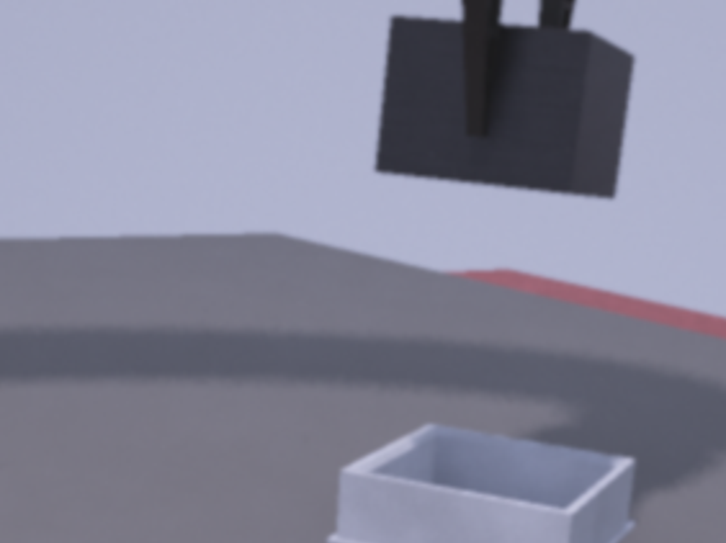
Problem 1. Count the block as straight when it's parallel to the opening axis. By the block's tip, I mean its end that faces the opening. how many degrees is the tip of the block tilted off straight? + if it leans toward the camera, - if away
+4.5°

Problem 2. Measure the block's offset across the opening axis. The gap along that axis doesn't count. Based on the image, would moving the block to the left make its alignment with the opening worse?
Yes

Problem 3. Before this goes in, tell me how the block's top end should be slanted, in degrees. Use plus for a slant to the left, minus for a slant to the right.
+1.7°
